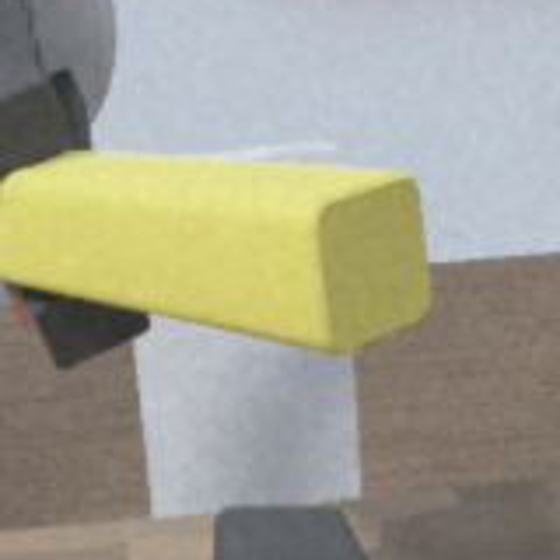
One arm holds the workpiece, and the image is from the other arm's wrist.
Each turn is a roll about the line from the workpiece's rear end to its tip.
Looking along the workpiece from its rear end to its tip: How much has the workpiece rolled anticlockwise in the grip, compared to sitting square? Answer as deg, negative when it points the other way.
17
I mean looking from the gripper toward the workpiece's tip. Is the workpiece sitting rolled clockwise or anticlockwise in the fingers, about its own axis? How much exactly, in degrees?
17 degrees anticlockwise
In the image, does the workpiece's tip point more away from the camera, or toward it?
toward
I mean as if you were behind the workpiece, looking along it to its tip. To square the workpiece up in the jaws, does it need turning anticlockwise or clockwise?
clockwise
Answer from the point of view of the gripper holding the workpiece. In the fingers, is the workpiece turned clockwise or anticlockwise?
anticlockwise
